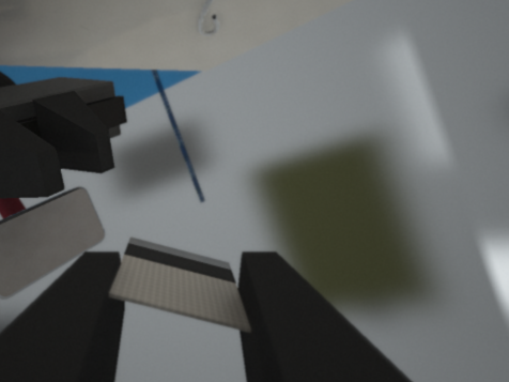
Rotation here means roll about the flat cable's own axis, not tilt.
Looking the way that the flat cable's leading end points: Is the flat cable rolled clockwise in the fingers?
Yes

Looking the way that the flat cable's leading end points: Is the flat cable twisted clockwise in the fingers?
Yes

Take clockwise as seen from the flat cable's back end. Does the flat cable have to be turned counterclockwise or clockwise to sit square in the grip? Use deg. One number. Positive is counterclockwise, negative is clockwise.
15.5

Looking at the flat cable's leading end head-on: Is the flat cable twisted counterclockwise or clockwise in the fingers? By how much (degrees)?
Counterclockwise, 15.5°
